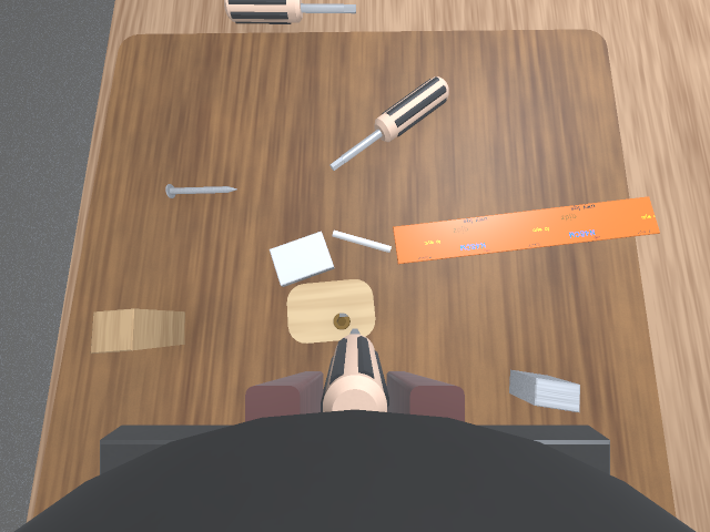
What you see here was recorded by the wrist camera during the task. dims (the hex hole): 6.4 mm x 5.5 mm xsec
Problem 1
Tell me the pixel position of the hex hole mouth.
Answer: (341, 321)

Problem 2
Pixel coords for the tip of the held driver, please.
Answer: (354, 332)

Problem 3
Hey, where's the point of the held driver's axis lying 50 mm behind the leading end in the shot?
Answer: (354, 354)

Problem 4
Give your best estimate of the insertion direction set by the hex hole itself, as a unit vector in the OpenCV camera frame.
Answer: [0.03, 0.18, 0.98]

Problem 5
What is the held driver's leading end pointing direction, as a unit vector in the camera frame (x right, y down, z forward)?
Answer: [0.00, 0.00, 1.00]

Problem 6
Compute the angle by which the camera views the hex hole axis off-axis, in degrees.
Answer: 4°

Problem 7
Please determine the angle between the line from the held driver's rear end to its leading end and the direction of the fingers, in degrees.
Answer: 0°

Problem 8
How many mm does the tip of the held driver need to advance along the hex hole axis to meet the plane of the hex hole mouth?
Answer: Can't tell exactly when looking along the axis: probably 0 to 7 mm. A side view would settle it.

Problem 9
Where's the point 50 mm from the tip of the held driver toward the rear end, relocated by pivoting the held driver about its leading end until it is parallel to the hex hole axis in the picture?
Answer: (351, 335)

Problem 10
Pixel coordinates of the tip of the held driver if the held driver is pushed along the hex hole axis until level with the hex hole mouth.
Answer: (355, 332)

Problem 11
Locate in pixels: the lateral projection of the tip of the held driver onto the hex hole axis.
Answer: (341, 321)

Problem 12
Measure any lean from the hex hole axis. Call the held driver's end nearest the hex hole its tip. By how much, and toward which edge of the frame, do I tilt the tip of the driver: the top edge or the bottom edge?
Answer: 10° toward the bottom edge

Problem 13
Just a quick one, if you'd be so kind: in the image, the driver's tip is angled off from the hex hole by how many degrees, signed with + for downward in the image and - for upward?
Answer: -10°

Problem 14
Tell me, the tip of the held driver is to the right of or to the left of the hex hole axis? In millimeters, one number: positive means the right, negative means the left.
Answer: 9

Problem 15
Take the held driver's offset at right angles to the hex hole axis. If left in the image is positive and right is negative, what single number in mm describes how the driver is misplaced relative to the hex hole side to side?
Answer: -9 mm

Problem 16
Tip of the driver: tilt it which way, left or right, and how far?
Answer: 2° to the right

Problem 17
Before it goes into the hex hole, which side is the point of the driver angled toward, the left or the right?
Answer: It's angled toward the left.

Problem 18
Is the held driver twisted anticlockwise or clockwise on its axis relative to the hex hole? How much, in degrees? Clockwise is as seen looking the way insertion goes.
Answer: Unclear from this view: probably between 24° clockwise and 5° anticlockwise. A closer look or another angle would help.

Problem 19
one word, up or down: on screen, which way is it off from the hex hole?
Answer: down

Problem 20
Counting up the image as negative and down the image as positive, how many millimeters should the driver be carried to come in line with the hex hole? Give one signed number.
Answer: -7 mm

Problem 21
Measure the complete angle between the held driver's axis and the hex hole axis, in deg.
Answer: 11°
